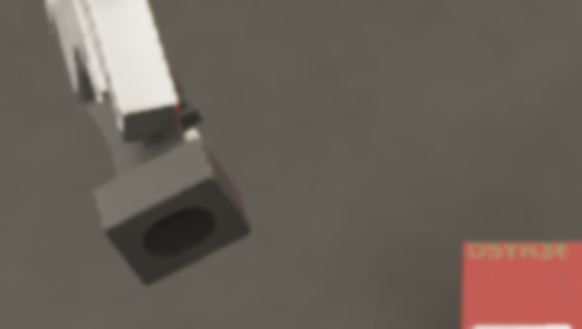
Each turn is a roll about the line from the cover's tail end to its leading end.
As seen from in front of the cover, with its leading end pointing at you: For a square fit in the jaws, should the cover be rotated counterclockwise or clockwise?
Clockwise

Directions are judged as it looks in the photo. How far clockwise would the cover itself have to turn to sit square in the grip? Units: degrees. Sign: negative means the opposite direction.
21

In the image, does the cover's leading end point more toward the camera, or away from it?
Toward

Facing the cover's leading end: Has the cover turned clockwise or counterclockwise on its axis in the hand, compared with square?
Counterclockwise
